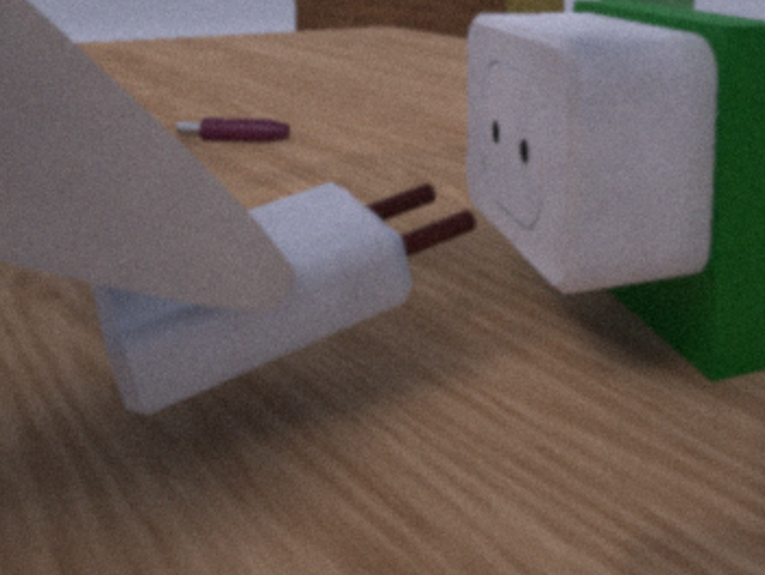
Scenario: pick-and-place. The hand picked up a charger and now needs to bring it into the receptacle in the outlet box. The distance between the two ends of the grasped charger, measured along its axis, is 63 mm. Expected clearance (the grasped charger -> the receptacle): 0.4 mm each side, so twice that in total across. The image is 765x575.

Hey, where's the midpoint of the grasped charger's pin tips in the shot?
(451, 204)
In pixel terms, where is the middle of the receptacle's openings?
(509, 141)
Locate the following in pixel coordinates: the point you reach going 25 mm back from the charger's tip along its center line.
(330, 251)
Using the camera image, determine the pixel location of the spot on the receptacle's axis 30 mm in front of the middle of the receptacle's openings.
(362, 152)
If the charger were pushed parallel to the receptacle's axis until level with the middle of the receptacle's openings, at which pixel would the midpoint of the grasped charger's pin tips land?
(511, 198)
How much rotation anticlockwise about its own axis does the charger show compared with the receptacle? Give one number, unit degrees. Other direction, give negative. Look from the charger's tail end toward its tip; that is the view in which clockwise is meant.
-3
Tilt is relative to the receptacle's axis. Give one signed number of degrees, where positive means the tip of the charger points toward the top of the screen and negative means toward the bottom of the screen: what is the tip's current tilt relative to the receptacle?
14
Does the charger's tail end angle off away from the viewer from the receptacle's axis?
no
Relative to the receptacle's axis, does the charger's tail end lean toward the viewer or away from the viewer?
toward
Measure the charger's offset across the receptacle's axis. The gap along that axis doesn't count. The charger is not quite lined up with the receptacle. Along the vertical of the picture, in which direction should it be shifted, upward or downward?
Upward
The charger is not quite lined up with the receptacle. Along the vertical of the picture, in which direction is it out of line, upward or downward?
Downward
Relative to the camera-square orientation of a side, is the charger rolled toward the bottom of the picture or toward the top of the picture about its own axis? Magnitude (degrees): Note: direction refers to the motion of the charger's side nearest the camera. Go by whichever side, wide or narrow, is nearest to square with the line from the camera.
25° down
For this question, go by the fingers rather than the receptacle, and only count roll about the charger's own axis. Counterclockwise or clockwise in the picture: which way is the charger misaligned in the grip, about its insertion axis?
clockwise
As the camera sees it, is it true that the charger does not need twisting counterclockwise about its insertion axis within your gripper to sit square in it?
No
